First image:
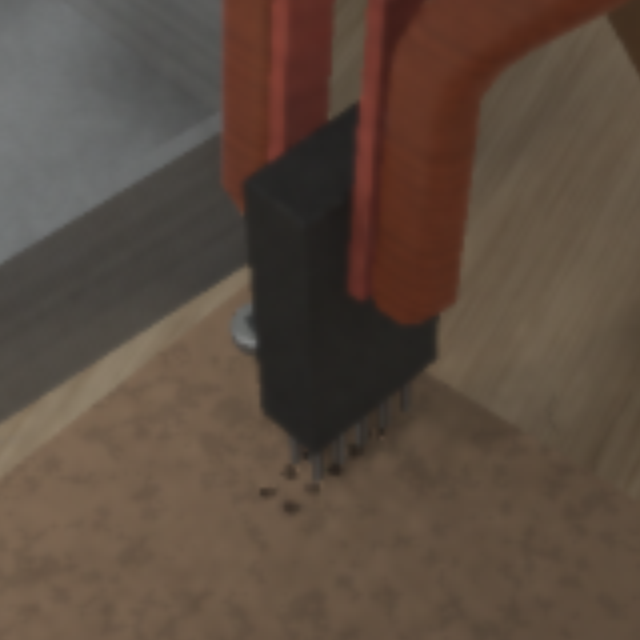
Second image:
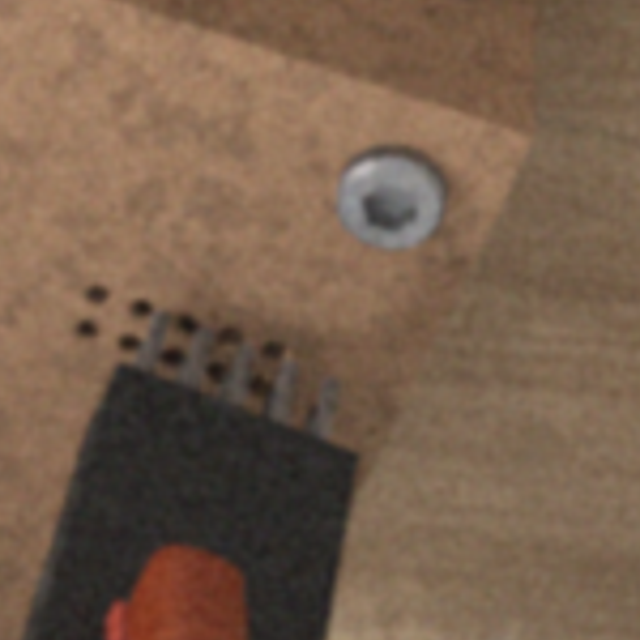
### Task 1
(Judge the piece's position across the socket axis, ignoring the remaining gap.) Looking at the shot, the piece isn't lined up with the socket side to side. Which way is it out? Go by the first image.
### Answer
Right
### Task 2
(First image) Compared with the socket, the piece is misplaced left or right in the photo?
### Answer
Right
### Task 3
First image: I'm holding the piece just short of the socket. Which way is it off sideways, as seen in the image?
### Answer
Right.
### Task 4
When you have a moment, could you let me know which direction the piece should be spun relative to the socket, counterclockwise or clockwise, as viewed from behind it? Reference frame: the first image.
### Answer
Counterclockwise
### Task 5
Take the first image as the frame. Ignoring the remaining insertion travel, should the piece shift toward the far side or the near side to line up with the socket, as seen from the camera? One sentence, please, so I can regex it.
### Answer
It should shift toward the near side.
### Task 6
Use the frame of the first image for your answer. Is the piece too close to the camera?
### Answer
No.
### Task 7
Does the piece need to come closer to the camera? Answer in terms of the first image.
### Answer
Yes.
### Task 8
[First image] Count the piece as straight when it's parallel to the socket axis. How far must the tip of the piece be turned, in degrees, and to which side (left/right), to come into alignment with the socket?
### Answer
2 degrees, right
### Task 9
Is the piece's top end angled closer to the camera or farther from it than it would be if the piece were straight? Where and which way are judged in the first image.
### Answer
It's angled closer to the camera.
